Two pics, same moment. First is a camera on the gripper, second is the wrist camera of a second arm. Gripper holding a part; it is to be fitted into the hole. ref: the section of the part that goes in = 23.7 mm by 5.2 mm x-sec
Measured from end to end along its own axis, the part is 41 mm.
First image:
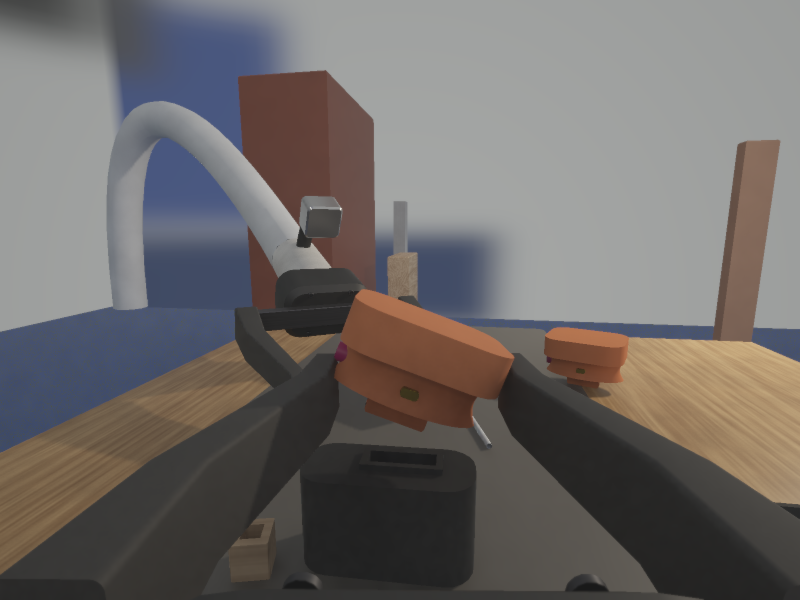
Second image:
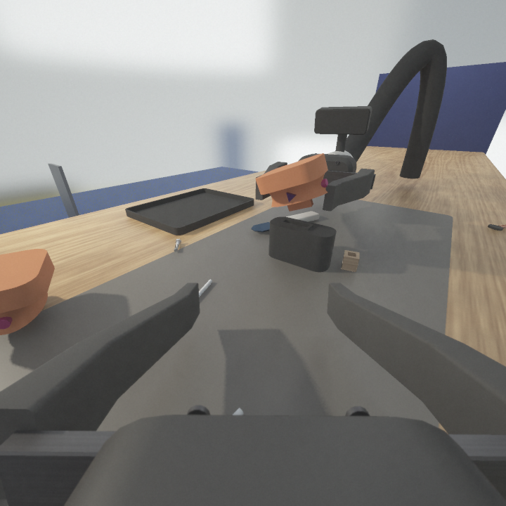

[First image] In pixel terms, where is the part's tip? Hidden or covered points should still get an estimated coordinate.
(393, 419)
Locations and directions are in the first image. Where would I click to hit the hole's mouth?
(402, 457)
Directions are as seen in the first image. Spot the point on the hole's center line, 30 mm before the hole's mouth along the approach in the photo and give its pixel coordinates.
(402, 383)
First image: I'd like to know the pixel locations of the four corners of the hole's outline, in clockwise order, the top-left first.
(370, 450), (436, 454), (436, 465), (366, 461)
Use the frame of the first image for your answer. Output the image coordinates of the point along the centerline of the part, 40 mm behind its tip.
(431, 322)
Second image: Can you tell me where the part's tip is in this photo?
(301, 208)
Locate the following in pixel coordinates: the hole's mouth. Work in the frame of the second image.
(296, 223)
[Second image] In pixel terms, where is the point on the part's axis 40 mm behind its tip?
(289, 166)
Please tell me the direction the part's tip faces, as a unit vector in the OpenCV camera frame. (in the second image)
[0.34, 0.88, 0.34]
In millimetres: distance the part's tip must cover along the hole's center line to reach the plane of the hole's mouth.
15.9 mm
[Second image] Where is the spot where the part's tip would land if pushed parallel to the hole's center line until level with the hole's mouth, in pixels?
(299, 223)
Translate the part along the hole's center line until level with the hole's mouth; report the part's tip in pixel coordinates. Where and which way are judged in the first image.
(393, 457)
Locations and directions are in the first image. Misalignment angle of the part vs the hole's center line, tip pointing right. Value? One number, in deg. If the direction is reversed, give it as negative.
-21
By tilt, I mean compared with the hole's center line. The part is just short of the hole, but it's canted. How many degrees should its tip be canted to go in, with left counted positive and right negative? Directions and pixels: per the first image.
-21°
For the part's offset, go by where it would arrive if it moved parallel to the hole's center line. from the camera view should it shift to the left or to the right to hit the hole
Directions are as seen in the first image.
to the right
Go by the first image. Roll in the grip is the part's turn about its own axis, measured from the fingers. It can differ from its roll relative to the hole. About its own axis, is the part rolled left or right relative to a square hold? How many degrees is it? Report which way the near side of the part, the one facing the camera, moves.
Right, 1°
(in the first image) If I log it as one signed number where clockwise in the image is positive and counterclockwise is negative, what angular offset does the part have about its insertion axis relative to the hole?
-6°
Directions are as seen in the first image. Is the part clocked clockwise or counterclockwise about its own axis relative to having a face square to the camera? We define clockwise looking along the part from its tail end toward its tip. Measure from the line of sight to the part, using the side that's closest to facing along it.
Counterclockwise
